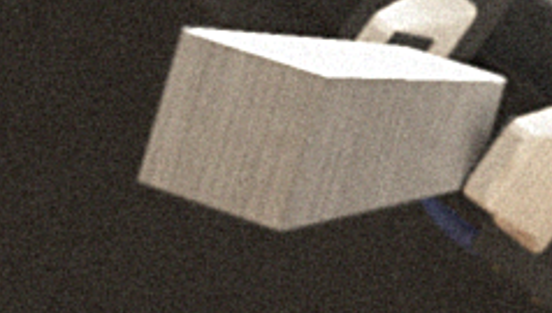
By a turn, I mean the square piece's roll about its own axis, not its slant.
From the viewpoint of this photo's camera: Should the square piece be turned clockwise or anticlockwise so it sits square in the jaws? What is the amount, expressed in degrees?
20° clockwise
